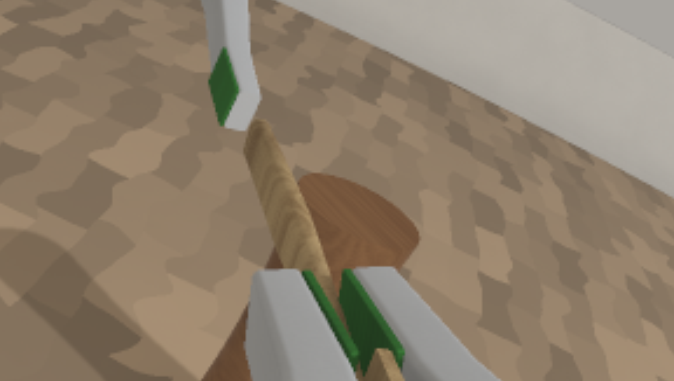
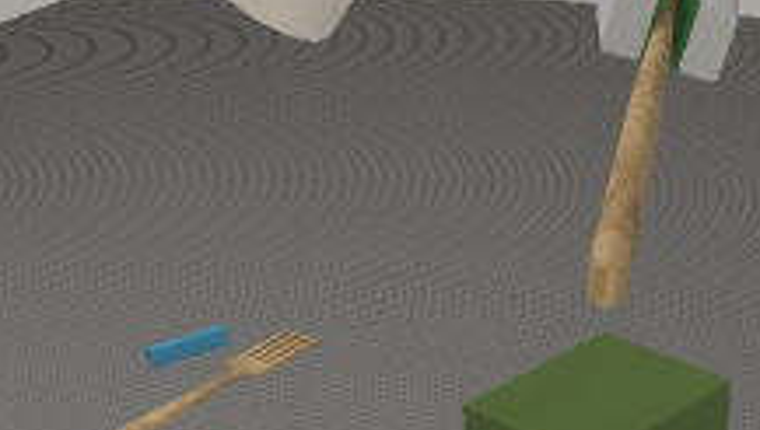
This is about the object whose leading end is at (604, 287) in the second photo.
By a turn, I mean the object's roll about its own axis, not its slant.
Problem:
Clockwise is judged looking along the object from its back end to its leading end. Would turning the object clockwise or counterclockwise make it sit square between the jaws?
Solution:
Counterclockwise
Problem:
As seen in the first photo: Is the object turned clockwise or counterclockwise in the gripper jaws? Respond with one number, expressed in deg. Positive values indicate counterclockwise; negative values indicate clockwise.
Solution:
-11
